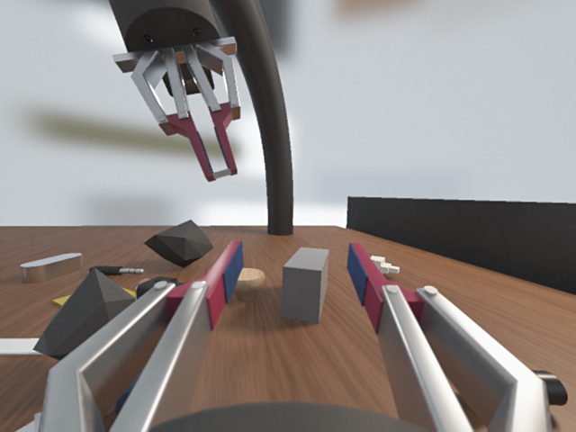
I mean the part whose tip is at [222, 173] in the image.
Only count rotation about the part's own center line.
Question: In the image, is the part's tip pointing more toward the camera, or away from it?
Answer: Toward
